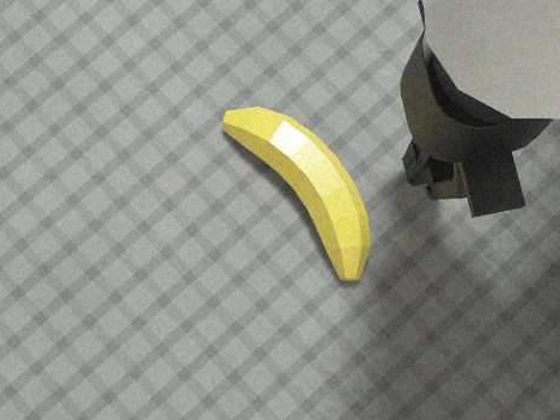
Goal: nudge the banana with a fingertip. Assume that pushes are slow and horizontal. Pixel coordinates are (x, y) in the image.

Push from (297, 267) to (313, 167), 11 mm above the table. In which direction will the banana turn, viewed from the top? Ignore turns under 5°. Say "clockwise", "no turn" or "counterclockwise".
counterclockwise
